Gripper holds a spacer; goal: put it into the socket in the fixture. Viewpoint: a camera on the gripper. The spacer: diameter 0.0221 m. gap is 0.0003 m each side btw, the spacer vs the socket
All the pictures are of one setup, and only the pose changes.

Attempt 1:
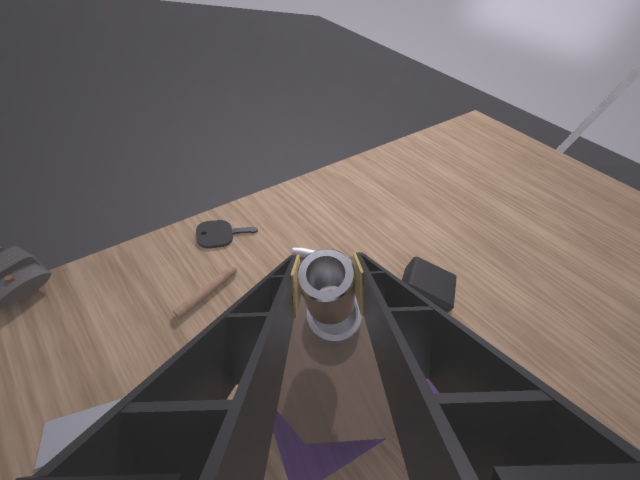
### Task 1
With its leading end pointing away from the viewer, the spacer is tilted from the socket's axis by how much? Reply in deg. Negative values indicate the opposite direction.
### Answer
0.3

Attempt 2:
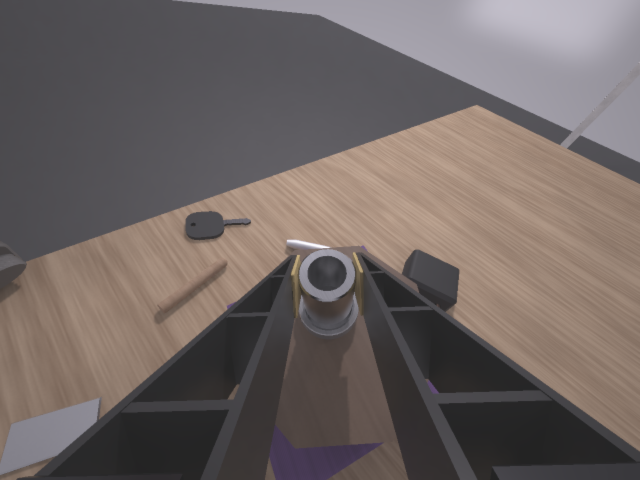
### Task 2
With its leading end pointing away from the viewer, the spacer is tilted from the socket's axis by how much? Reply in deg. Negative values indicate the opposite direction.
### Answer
0.0

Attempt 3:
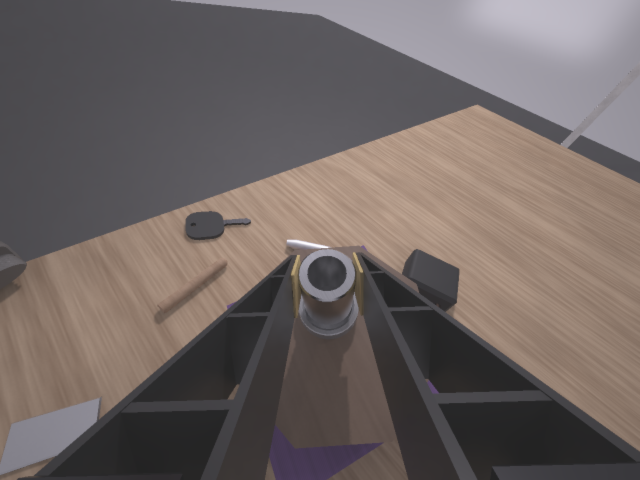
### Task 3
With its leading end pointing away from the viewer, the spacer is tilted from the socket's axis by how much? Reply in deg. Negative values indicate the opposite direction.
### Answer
0.0

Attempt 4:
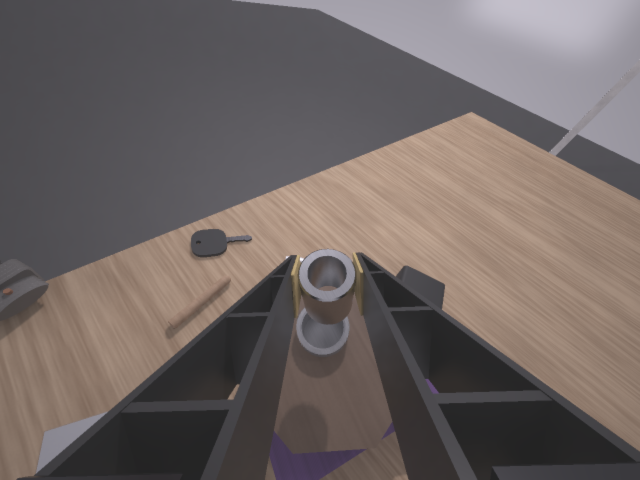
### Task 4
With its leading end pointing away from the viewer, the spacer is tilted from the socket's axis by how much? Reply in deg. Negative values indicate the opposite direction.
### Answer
-0.9

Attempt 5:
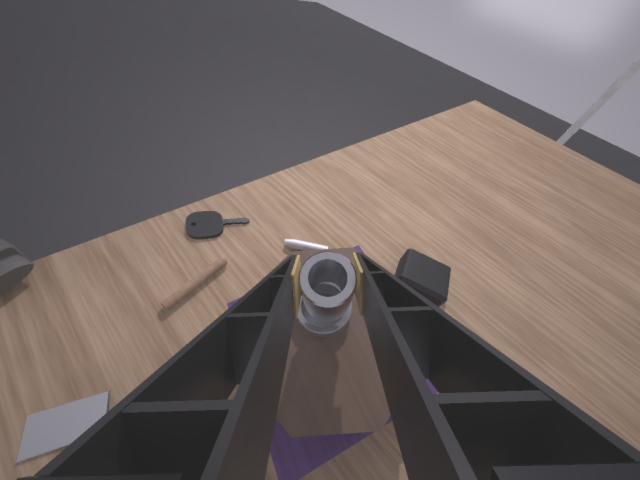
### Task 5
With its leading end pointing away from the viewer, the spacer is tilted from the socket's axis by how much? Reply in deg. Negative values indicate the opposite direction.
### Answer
5.6

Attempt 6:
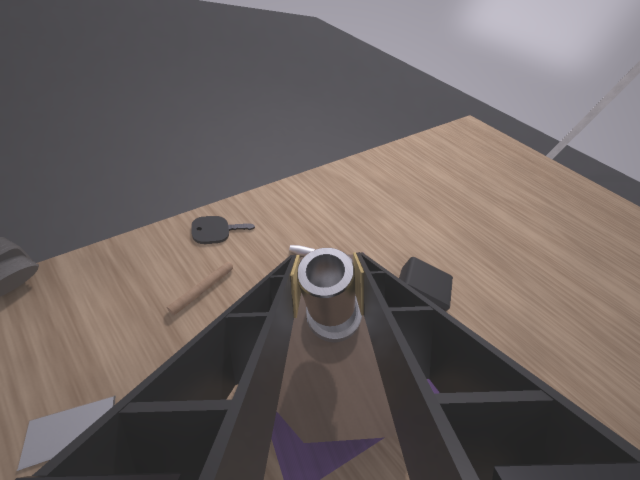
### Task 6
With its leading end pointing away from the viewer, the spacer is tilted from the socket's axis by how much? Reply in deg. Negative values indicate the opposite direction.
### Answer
-3.2

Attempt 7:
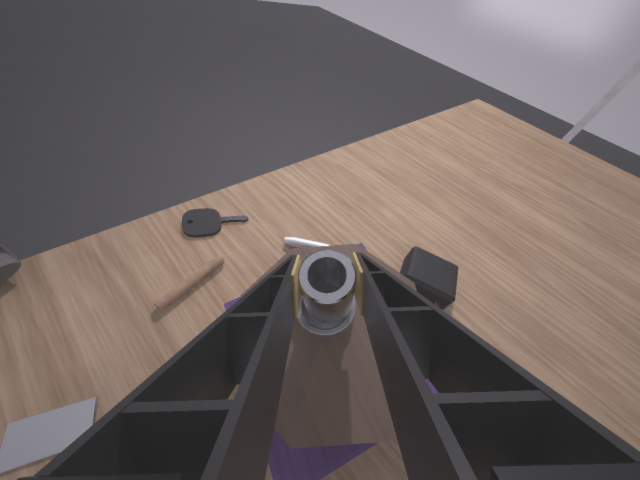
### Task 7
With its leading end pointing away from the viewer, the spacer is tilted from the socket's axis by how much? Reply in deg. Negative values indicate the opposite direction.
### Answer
1.6

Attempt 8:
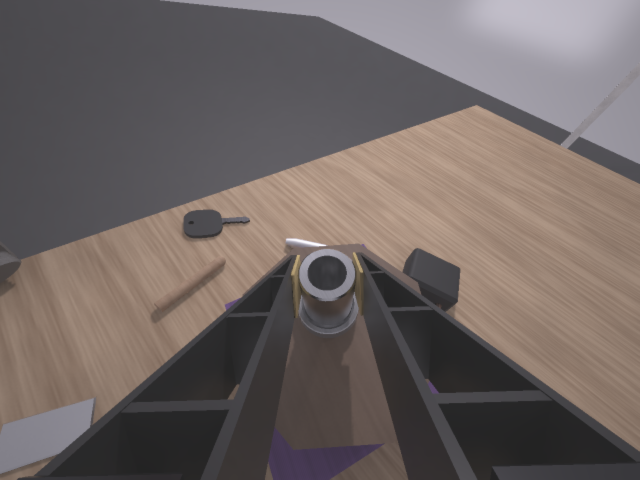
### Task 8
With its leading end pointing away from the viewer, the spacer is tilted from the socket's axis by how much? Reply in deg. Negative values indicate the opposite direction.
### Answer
-0.3
